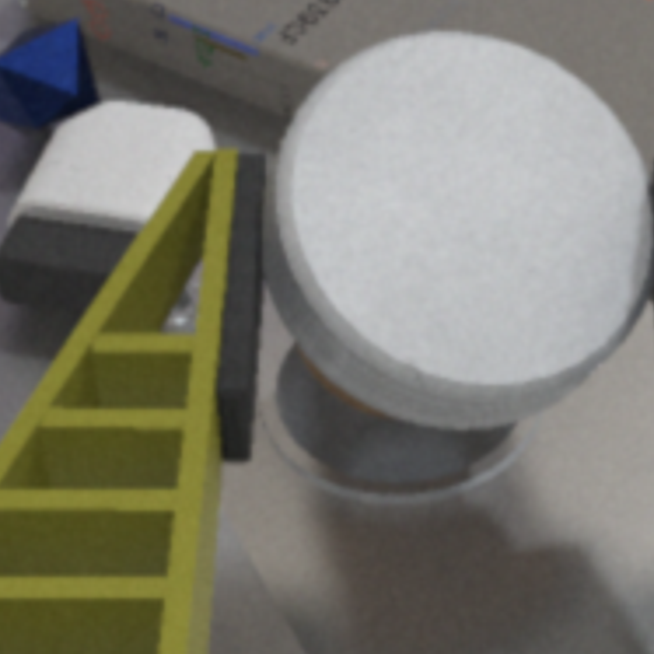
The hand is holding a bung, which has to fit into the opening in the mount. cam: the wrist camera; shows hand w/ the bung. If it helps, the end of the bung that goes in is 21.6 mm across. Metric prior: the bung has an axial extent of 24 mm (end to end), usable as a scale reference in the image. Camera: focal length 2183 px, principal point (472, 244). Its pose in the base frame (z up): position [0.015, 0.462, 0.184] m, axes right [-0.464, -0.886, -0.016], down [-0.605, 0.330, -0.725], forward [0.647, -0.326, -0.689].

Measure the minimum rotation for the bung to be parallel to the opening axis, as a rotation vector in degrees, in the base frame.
[-5, 29, 0]
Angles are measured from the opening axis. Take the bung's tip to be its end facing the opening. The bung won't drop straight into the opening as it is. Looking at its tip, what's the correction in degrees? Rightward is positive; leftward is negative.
+16°
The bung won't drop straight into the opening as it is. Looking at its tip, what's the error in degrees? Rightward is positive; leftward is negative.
-16°
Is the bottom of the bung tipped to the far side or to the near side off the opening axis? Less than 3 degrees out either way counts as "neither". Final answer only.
far side
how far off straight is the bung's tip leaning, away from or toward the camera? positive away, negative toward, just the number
+25°
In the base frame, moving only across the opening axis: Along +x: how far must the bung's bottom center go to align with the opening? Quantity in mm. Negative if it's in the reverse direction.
-0.1
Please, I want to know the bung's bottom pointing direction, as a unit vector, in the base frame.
[0.48, 0.08, -0.87]
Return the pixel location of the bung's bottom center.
(397, 312)
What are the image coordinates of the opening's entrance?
(401, 385)
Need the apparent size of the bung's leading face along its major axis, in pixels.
223 px
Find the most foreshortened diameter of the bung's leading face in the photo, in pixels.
202 px
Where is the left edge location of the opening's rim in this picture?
(275, 392)
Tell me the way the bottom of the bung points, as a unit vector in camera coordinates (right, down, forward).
[-0.28, 0.37, 0.89]
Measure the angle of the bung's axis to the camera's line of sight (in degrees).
25 degrees
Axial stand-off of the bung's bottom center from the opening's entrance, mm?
9.0 mm
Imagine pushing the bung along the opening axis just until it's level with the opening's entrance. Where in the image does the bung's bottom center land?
(401, 384)
